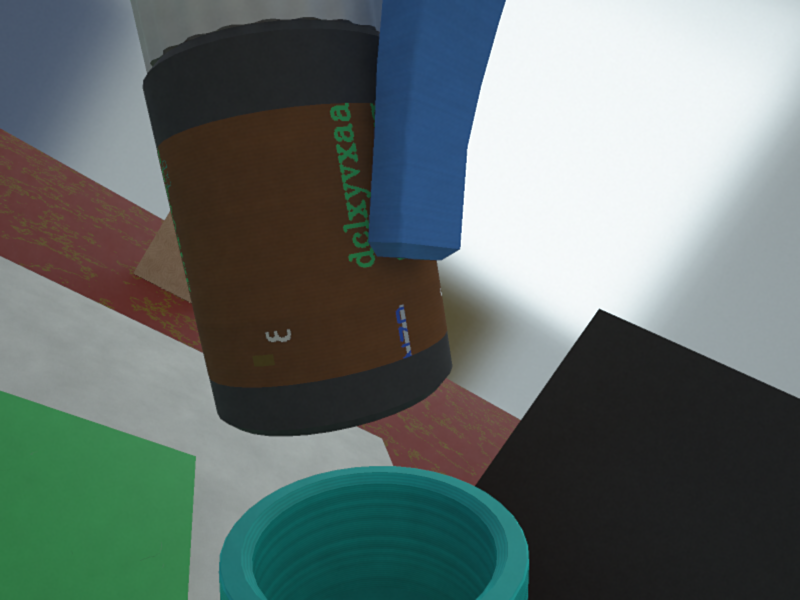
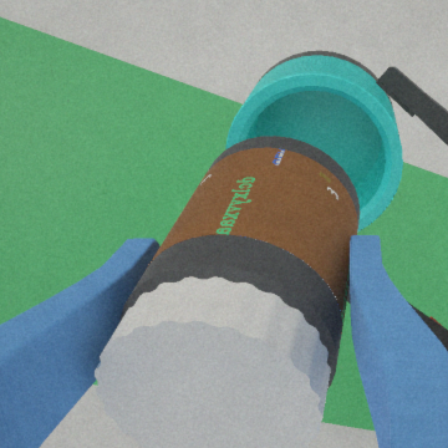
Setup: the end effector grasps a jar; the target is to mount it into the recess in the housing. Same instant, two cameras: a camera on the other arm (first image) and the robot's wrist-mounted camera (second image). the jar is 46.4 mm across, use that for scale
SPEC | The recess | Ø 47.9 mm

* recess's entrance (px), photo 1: [375, 532]
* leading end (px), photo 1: [339, 389]
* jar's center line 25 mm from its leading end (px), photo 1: [315, 266]
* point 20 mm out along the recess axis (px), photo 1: [374, 437]
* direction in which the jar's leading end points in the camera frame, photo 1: [0.16, 0.97, 0.15]
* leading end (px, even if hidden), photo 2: [282, 205]
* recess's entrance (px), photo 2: [314, 163]
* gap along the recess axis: 28 mm
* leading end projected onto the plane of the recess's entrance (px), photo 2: [291, 170]
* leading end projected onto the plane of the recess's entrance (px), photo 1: [341, 521]
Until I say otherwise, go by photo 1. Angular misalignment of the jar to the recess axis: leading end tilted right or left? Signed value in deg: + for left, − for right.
-9
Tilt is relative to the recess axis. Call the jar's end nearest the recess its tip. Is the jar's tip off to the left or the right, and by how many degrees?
The right, 9°
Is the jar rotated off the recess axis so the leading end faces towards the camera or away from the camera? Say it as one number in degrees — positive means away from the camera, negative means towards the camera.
1
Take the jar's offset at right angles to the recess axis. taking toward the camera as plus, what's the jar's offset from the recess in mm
-4 mm
